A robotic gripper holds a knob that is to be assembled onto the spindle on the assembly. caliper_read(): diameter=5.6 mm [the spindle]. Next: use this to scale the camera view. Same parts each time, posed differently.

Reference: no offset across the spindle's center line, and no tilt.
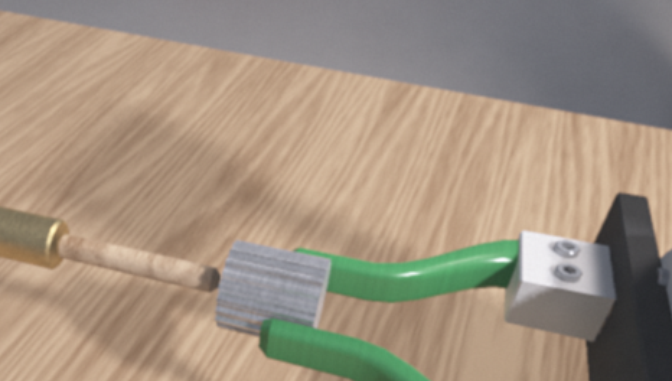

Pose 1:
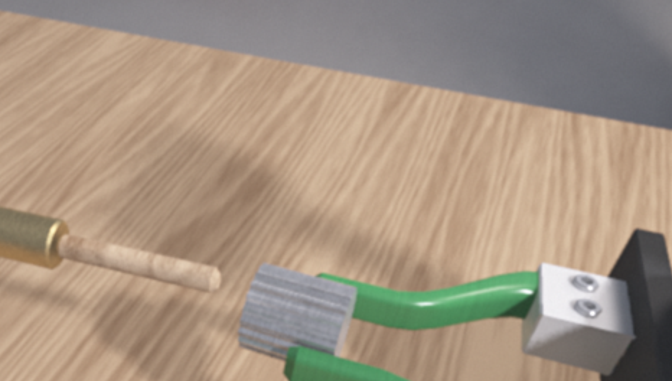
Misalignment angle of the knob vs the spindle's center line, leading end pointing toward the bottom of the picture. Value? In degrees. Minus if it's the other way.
-3.1
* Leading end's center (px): x=253, y=305
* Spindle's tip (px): x=218, y=281
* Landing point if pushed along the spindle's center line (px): x=218, y=297

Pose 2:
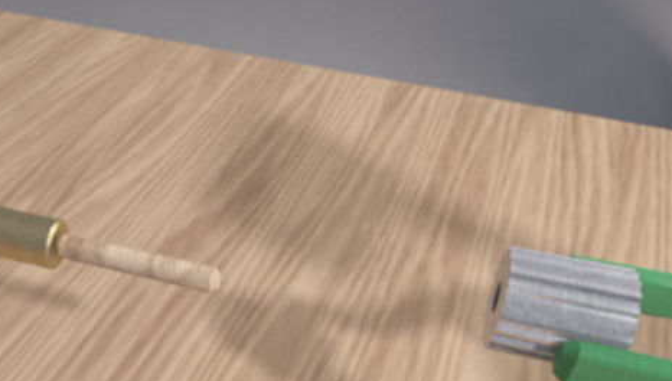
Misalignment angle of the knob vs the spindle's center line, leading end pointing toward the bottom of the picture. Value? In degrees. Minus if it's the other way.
0.0
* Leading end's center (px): x=496, y=297
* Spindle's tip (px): x=218, y=281
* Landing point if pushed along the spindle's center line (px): x=221, y=239

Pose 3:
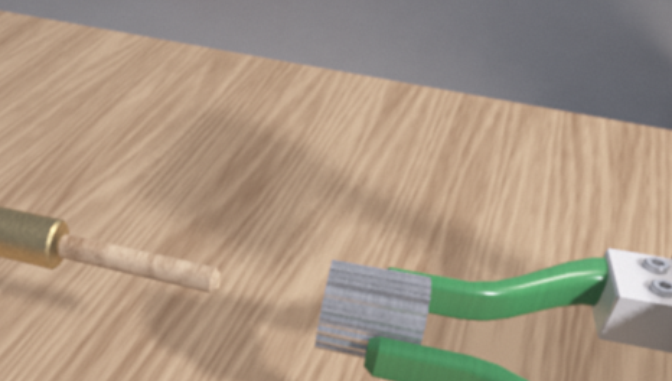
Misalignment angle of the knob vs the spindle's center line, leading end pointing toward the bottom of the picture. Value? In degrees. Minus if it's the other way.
1.5
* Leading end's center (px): x=323, y=303
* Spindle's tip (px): x=218, y=281
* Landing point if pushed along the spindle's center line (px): x=224, y=280

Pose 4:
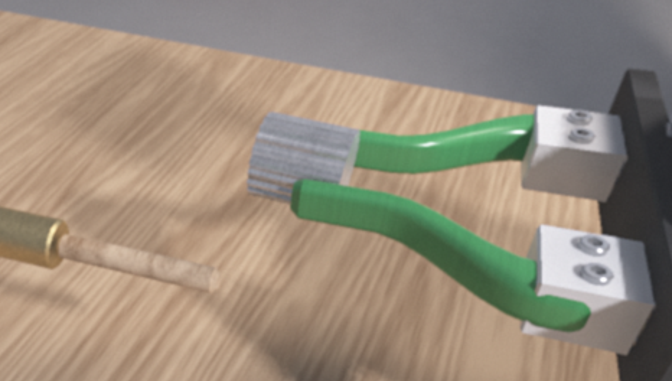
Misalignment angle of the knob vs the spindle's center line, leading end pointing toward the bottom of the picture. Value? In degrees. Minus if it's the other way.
-3.5
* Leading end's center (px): x=260, y=153
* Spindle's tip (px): x=218, y=281
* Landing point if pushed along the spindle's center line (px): x=257, y=153

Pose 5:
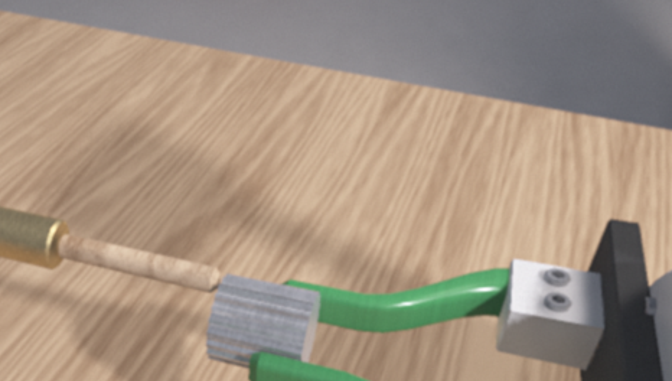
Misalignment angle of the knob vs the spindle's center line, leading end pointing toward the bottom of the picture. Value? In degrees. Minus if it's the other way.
1.1
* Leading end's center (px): x=219, y=316
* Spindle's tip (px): x=218, y=281
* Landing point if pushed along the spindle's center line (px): x=213, y=315

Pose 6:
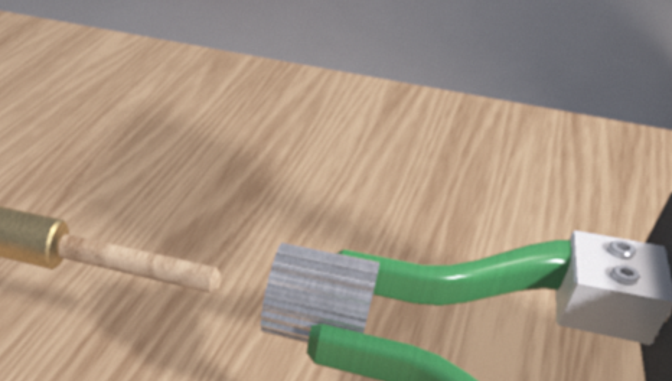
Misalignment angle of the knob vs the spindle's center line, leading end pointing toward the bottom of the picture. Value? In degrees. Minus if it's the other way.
0.0
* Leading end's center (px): x=271, y=287
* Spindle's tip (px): x=218, y=281
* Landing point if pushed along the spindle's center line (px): x=219, y=275
